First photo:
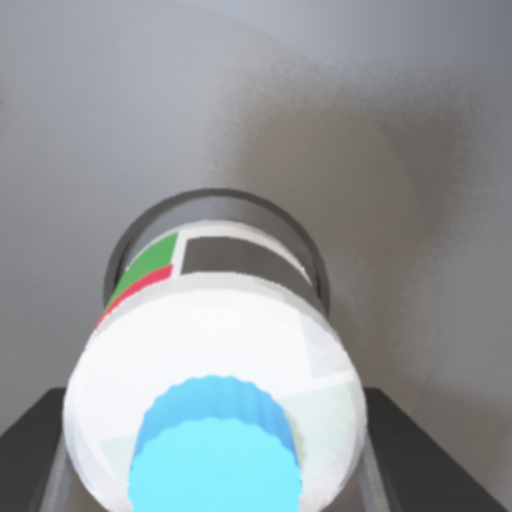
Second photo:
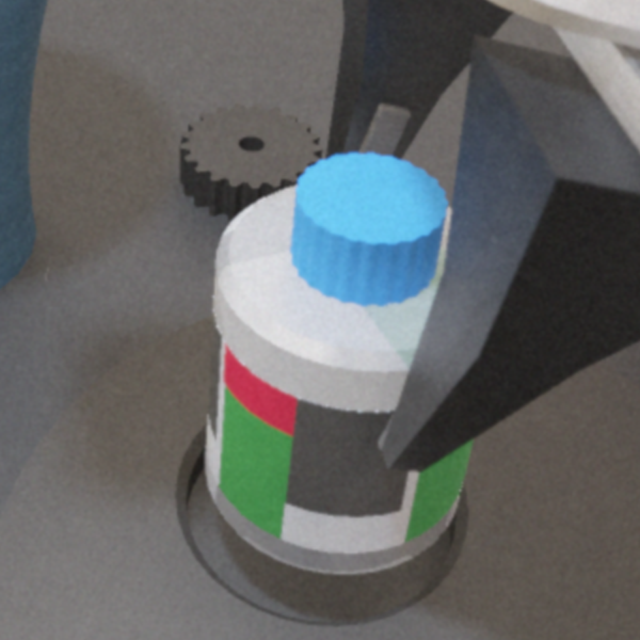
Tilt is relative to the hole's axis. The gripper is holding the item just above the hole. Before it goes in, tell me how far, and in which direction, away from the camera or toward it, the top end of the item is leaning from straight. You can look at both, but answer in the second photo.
2 degrees, away from the camera
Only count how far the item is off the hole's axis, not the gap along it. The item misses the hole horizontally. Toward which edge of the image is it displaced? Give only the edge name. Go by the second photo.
right
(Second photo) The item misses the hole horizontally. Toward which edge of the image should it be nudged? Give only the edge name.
left
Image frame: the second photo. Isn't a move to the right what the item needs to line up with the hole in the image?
No
